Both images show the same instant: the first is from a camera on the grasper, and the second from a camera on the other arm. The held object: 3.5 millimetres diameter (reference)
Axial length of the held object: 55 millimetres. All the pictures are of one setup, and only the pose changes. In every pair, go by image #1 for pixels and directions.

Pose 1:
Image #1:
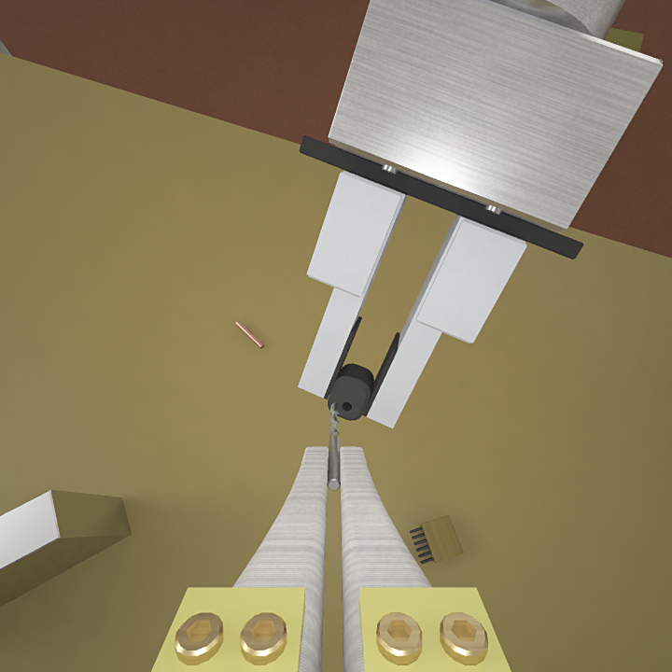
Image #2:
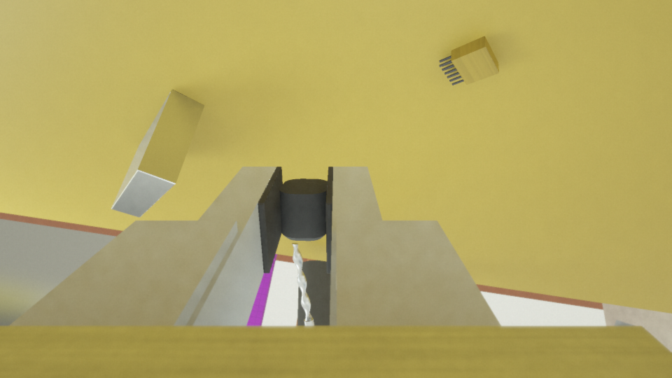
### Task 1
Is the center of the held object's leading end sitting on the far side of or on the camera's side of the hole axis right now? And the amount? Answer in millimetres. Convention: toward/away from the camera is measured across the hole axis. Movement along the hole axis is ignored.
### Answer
1.6 mm to the camera's side
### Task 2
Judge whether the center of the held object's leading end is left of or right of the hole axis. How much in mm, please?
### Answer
5.0 mm left
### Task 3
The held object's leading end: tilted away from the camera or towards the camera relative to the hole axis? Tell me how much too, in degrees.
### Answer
7.1° away
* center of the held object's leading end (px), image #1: (334, 404)
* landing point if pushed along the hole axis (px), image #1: (337, 399)

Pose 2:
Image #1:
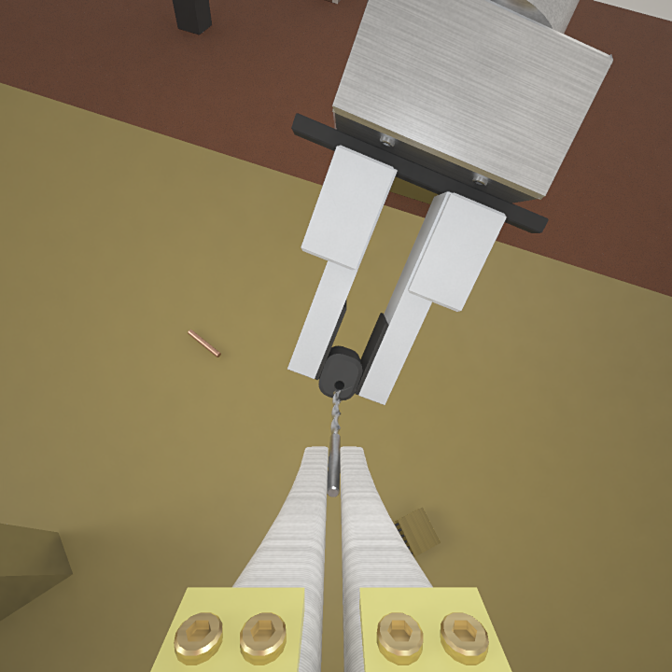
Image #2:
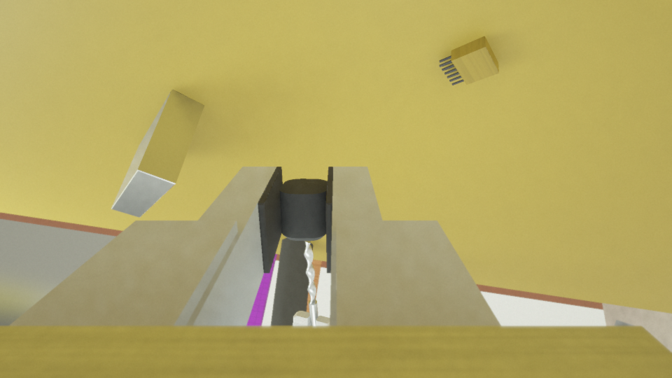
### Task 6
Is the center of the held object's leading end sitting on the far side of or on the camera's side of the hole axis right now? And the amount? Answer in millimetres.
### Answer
0.6 mm to the far side
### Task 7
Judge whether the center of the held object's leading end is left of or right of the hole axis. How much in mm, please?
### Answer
0.9 mm left
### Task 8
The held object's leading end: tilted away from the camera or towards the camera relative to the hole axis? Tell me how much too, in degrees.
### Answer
10.0° towards
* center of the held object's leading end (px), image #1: (337, 391)
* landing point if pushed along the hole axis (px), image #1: (337, 387)

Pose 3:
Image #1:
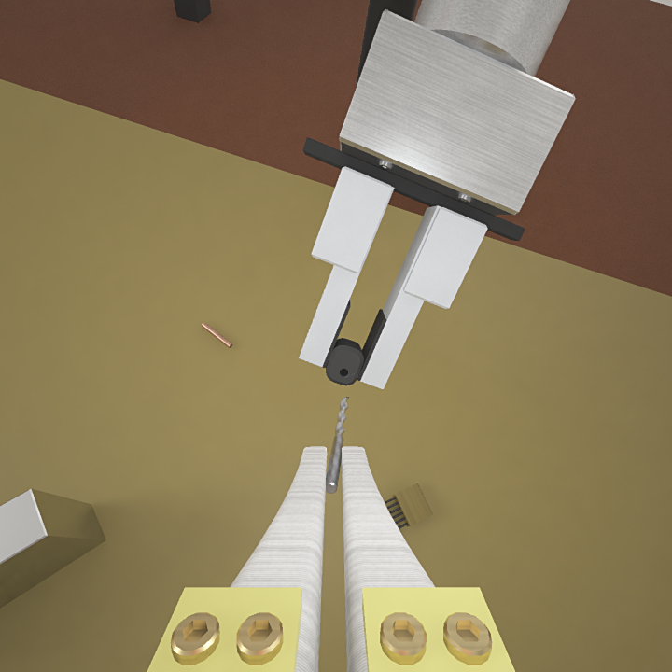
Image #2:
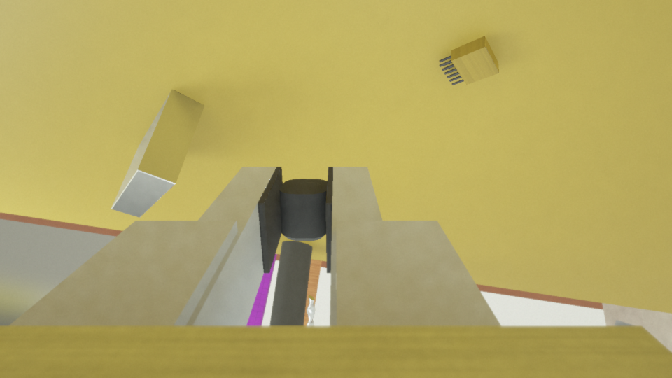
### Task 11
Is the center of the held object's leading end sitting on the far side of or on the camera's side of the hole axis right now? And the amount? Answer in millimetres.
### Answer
1.2 mm to the far side
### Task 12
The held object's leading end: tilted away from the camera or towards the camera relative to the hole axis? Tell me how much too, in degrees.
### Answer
3.7° towards
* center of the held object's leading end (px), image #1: (345, 398)
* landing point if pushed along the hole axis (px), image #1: (344, 375)

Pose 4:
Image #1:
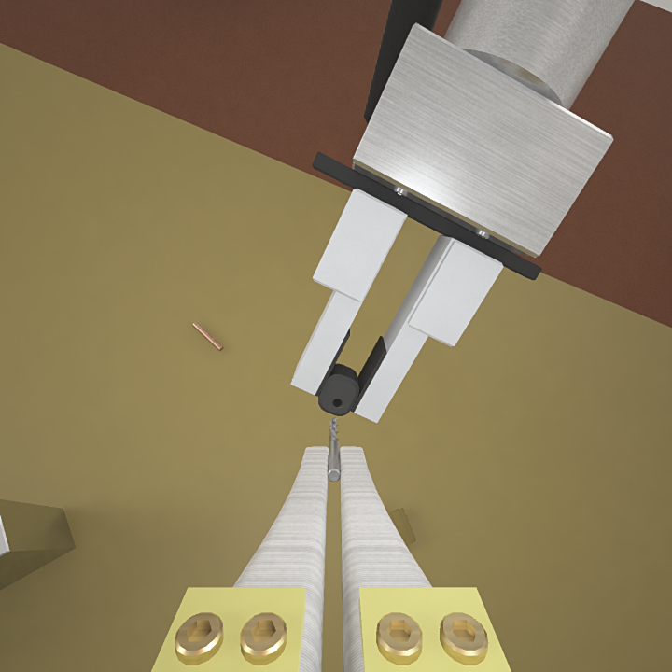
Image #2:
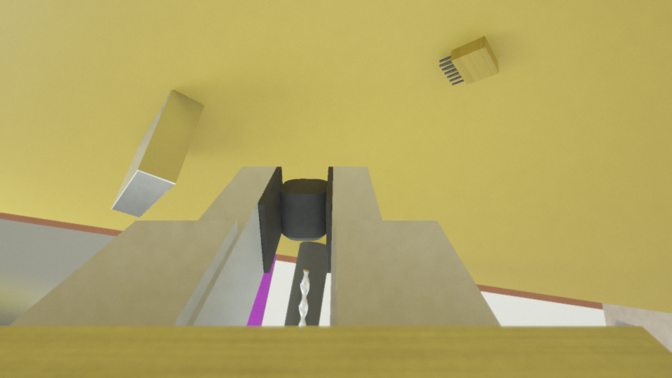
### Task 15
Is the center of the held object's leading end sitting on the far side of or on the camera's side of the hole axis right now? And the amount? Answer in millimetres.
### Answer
0.4 mm to the camera's side
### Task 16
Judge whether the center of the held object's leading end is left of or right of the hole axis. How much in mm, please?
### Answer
1.3 mm left
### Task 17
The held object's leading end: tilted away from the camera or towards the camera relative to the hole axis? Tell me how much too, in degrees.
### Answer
11.0° away
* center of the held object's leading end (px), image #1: (334, 420)
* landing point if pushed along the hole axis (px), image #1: (334, 402)
